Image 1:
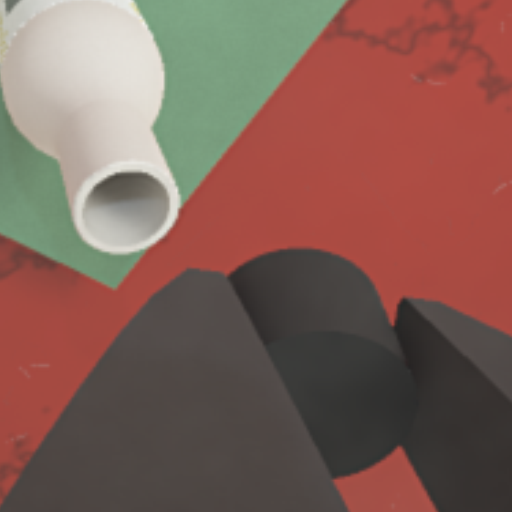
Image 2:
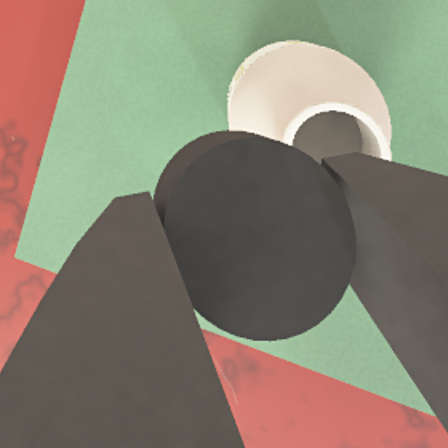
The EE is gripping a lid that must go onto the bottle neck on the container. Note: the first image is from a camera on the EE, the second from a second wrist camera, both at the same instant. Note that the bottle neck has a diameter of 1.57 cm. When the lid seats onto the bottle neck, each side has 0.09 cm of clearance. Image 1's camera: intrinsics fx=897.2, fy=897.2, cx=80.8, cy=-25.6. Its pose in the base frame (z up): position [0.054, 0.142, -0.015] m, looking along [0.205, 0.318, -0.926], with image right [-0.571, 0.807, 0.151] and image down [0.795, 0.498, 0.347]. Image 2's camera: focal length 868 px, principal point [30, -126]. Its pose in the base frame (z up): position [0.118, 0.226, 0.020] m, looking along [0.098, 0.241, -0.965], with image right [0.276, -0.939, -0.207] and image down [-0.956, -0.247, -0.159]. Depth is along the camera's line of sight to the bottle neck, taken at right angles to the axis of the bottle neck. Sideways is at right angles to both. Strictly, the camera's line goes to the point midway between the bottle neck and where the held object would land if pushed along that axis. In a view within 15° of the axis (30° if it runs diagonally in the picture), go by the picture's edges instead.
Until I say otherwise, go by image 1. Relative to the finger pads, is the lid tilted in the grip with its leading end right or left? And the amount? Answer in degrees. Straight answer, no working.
0°
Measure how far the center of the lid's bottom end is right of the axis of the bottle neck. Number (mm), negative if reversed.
15
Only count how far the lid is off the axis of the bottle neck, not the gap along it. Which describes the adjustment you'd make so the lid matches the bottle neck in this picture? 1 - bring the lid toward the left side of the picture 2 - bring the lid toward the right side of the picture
1
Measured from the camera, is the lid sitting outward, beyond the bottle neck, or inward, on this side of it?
Outward
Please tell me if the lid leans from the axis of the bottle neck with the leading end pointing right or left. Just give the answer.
right
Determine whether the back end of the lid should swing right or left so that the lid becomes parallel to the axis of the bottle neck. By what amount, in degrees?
right, 10°
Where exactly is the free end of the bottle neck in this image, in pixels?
[126, 209]
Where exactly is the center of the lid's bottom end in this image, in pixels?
[293, 317]
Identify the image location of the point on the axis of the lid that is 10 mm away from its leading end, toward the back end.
[311, 381]
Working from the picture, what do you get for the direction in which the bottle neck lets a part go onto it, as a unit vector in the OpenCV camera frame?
[-0.15, -0.35, 0.93]
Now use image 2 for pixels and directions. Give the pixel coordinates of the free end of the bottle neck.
[336, 154]
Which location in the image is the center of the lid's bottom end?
[235, 216]
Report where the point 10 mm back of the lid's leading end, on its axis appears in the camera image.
[252, 230]
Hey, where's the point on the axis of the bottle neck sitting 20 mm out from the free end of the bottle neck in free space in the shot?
[357, 178]
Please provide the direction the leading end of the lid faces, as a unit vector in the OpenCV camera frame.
[0.04, 0.22, 0.97]
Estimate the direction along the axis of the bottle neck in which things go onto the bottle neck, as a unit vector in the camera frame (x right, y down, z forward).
[0.21, 0.16, 0.97]
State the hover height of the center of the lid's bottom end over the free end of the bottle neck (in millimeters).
24 mm
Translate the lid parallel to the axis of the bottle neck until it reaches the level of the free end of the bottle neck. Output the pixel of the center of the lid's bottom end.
[232, 182]
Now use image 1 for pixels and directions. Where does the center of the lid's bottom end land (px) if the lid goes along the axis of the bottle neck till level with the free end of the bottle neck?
[233, 203]
